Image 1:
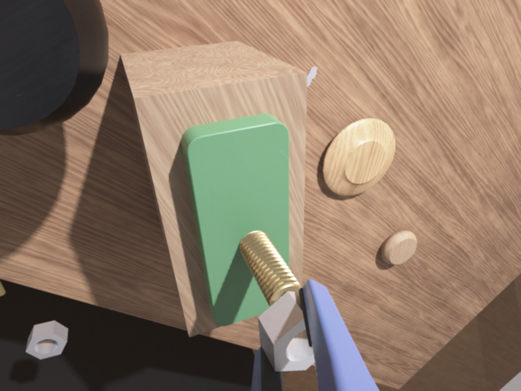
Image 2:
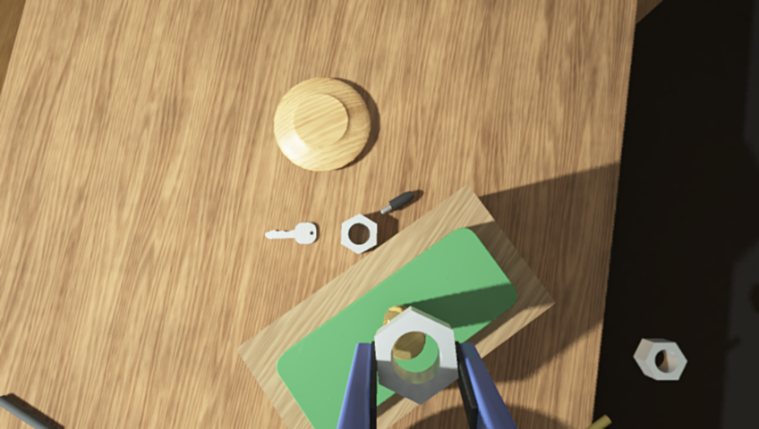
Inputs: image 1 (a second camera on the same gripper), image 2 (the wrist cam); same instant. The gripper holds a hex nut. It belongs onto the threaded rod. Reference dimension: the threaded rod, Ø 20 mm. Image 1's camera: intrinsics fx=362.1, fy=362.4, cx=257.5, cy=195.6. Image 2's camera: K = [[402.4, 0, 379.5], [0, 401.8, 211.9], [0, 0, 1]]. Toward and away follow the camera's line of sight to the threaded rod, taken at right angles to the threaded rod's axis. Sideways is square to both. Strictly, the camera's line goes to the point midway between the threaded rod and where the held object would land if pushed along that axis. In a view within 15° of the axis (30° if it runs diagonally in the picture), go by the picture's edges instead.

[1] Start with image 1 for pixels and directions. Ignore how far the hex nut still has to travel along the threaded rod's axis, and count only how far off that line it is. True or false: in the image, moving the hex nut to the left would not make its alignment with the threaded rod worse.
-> False
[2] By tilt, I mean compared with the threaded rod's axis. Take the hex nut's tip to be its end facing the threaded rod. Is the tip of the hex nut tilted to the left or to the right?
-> The tip is tilted to the left.
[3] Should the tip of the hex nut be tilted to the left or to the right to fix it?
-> The tip should be tilted to the right.
